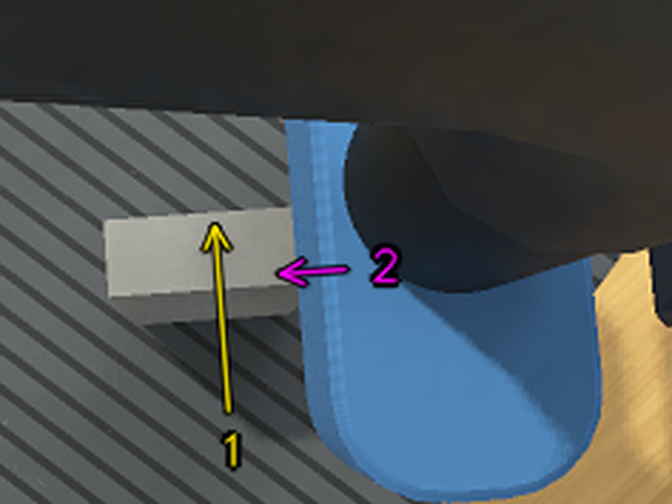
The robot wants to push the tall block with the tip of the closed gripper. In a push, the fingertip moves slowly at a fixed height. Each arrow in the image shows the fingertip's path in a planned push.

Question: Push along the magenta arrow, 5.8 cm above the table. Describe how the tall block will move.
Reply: It slides along with almost no turn.
